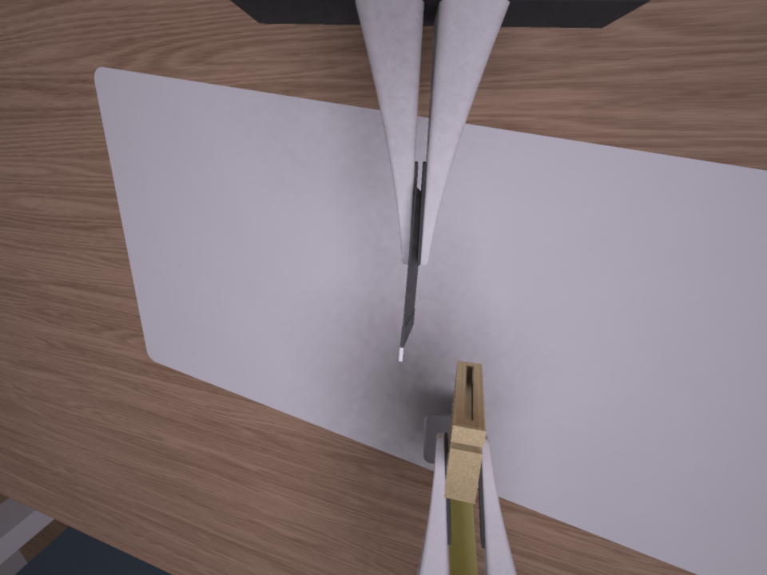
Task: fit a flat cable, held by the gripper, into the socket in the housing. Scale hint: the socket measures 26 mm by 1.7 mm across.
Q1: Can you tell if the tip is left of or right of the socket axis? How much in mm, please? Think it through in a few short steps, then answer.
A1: Tip at (406, 347), socket at (469, 389)
Gap along the axis ≈ 2.7 mm
Pushed straight in, it lands at (405, 354)
Its miss has a component of 66.7 px left
Scale that way ≈ 3.42 px/mm
Offset = 66.7 / 3.42 = 19.5 mm
Answer: Left, 19.5 mm
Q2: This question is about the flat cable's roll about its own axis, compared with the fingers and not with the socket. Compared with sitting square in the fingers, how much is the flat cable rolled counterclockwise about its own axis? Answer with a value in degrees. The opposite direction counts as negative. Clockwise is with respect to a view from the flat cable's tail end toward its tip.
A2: -8
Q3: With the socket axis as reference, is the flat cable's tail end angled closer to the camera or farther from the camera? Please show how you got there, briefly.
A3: Tip at (406, 347)
30 mm back along its center line: (414, 252)
If it were straight, that would be at (412, 254)
The difference has a component of 3.1 px farther from the camera
At about 0.78 px/mm, that's 3.1 / 0.78 = 4.0 mm
Its tail end leans asin(4.0 / 30) = 8° that way, so its tip points closer to the camera
Answer: Farther
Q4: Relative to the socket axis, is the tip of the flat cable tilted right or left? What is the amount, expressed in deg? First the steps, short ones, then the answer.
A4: Tip at (406, 347)
30 mm back along its center line: (414, 252)
If it were straight, that would be at (412, 254)
The difference has a component of 0.8 px right
At about 3.35 px/mm, that's 0.8 / 3.35 = 0.2 mm
Its tail end leans asin(0.2 / 30) = 0° that way
Answer: 0 degrees
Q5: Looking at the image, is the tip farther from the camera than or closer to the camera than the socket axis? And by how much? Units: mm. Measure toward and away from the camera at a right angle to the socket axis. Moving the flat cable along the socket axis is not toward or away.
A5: Farther, 15.1 mm
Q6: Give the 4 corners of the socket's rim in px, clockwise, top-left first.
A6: (467, 365), (472, 366), (473, 419), (466, 418)
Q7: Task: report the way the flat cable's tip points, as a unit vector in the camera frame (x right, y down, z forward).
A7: [-0.08, 0.98, 0.18]
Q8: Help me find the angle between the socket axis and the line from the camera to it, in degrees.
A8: 58 degrees
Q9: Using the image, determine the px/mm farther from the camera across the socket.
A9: 2.0
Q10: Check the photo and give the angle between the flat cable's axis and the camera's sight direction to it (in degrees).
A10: 71 degrees
